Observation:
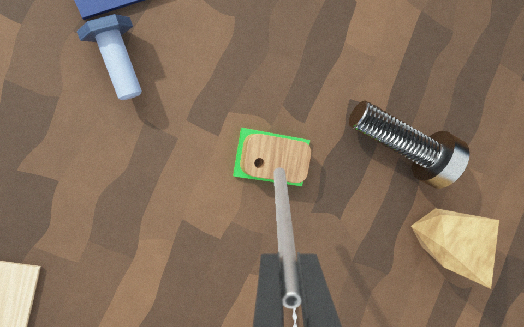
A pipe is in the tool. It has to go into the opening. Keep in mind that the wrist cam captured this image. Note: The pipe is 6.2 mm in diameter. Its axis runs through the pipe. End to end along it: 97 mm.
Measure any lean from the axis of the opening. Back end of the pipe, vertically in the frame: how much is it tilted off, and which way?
22°, down
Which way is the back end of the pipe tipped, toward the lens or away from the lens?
Toward the lens
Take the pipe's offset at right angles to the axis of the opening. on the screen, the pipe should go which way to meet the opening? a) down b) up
b
